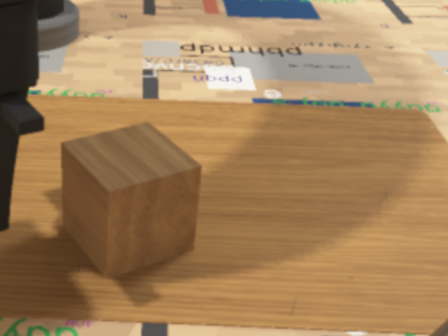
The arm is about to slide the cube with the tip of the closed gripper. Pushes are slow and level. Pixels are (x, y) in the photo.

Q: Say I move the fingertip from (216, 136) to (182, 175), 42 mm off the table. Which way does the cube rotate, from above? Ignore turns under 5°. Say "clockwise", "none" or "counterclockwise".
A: clockwise
